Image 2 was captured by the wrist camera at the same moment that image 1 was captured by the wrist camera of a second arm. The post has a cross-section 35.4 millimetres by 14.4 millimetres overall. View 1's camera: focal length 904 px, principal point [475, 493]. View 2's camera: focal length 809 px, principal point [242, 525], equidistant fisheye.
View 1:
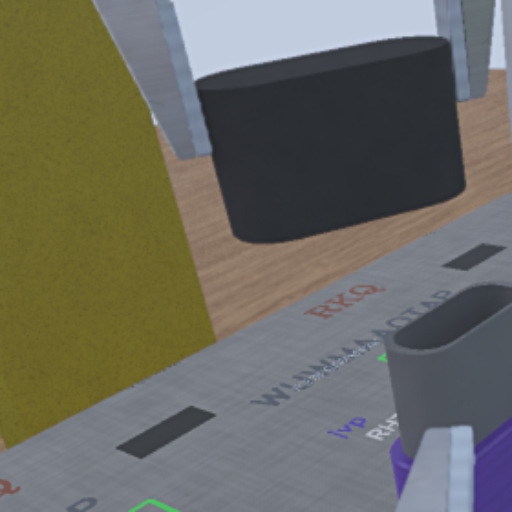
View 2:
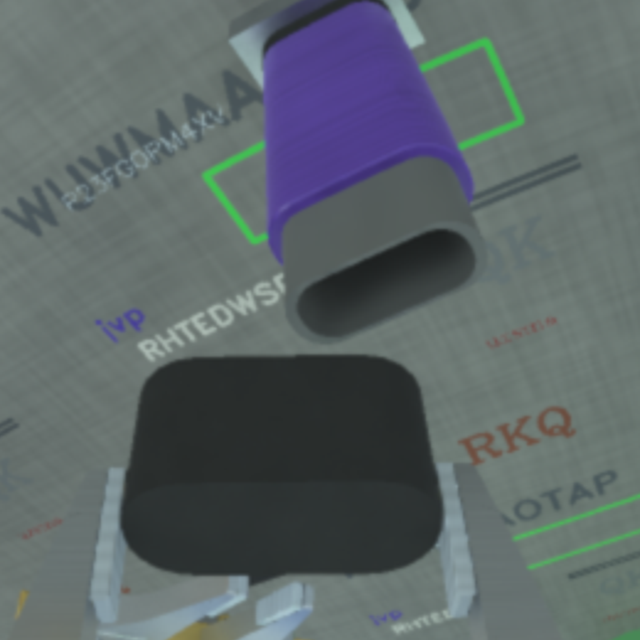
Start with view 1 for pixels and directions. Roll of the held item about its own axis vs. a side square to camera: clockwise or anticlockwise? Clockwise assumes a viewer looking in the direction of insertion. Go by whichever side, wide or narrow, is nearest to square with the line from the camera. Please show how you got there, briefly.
Across its leading end, its midline runs from [234, 237] to [460, 181]
Square to the camera, that would run from [231, 228] to [468, 188]
So it's rolled about 15° anticlockwise
=> anticlockwise

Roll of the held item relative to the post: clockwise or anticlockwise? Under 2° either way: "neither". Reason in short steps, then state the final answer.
Across its leading end, its midline runs from [234, 237] to [460, 181]
Matched to the post, that would run from [263, 250] to [425, 172]
So it's rolled about 30° clockwise
=> clockwise

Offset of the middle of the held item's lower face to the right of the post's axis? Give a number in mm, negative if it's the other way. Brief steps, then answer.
Leading end at [351, 208], post at [458, 315]
Gap along the axis ≈ 25.0 mm
Pushed straight on, it lands at [376, 344]
Its miss has a component of 85.6 px to the left
Scale that way ≈ 5.35 px/mm
Offset = 85.6 / 5.35 = 16.0 mm
=> -16.0

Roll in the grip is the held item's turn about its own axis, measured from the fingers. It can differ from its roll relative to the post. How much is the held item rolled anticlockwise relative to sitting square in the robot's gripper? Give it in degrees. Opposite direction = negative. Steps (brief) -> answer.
Across its leading end, its midline runs from [234, 237] to [460, 181]
Square in the fingers, that would run from [234, 237] to [460, 181]
So it's rolled about 0°
=> 0

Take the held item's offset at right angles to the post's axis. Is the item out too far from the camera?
No

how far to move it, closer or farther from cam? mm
farther, 8.2 mm

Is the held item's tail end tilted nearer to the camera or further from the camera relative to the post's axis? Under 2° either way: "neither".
neither

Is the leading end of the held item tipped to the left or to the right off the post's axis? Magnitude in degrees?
right, 1°
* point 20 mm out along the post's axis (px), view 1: [445, 210]
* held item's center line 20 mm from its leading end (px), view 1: [326, 79]
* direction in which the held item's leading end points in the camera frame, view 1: [0.11, 0.82, 0.57]
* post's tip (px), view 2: [385, 285]
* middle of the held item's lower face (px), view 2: [280, 404]
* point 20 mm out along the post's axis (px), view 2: [401, 364]
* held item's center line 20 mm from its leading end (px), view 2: [281, 515]
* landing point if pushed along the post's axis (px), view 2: [277, 300]

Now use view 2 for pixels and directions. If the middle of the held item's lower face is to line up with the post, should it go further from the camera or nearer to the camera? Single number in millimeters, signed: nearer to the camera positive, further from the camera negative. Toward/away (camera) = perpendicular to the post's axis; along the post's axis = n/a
0.7
